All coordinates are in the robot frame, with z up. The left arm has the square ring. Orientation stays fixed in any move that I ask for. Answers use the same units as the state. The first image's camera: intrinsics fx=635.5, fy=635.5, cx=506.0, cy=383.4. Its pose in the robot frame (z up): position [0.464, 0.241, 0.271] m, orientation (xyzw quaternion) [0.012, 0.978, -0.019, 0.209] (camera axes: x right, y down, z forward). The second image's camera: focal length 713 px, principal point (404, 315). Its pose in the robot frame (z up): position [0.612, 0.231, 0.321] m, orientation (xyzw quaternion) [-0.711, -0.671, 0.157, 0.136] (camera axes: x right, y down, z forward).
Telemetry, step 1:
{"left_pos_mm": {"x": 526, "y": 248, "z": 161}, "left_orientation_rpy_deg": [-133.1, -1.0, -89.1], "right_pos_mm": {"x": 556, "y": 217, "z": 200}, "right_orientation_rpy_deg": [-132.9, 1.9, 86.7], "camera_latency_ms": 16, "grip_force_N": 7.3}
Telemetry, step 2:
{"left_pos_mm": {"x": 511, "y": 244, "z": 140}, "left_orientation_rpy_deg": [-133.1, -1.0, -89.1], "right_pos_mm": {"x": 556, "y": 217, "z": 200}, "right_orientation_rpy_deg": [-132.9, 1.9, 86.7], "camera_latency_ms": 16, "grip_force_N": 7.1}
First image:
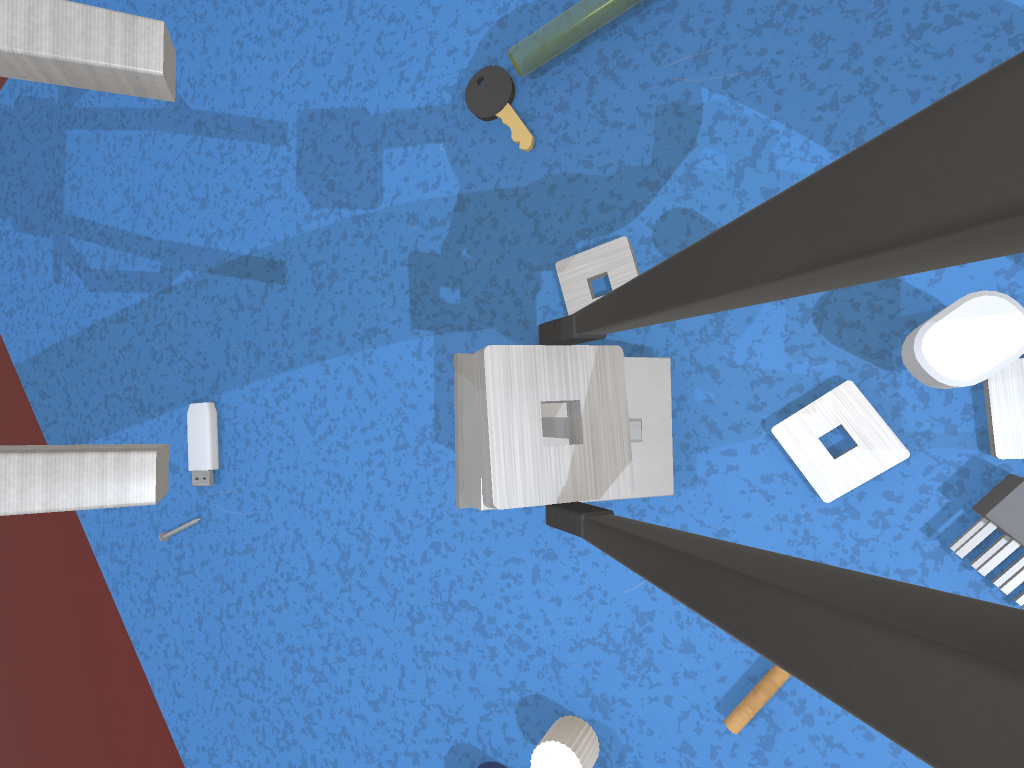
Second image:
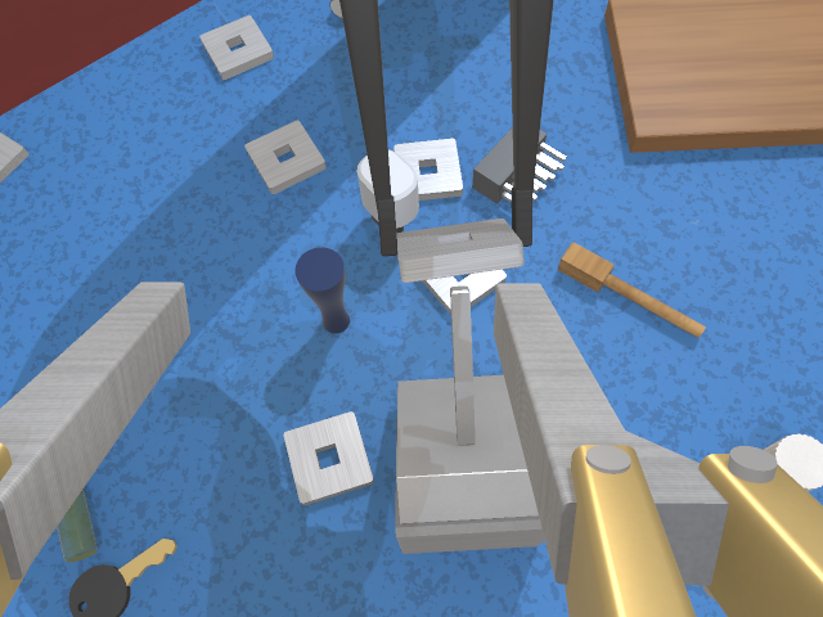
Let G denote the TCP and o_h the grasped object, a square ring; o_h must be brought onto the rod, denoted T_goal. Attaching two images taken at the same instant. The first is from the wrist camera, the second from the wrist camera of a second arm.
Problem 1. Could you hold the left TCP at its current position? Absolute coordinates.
{"x": 511, "y": 244, "z": 140}
